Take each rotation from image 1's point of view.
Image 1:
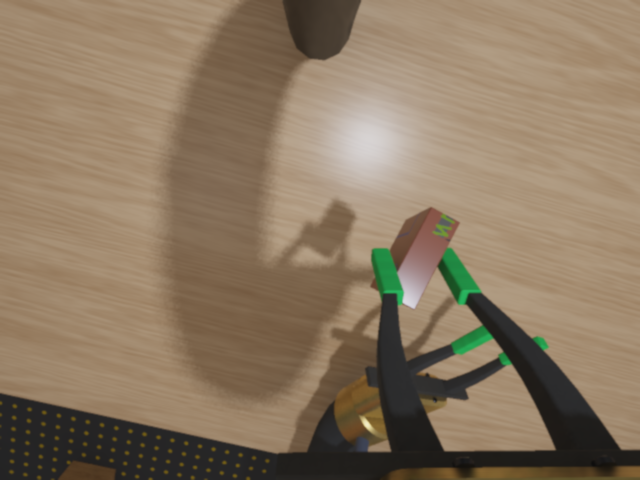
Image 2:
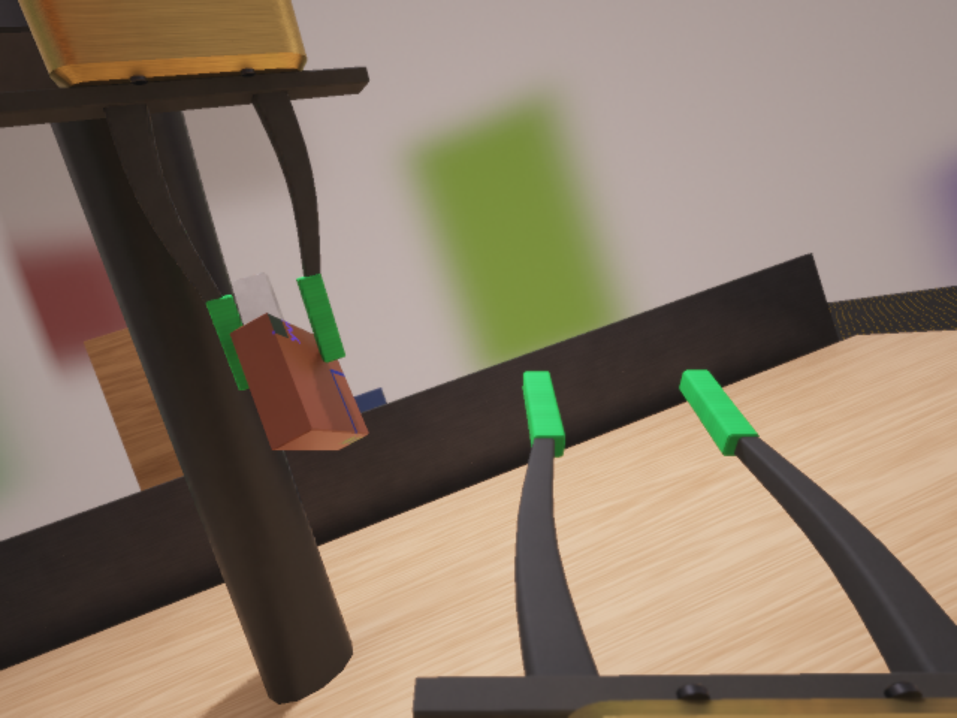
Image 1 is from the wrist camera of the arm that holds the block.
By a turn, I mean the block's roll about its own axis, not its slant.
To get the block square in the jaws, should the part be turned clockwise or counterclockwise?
counterclockwise
